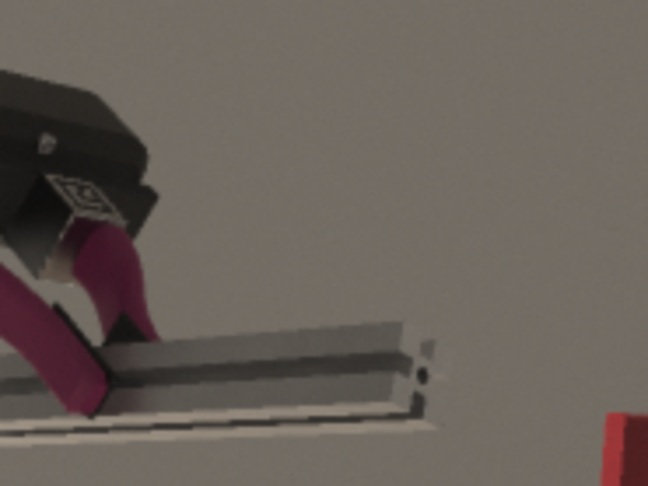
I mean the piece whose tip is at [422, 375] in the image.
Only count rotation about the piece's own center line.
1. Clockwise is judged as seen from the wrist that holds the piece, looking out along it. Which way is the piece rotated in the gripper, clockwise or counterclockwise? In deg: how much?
counterclockwise, 15°
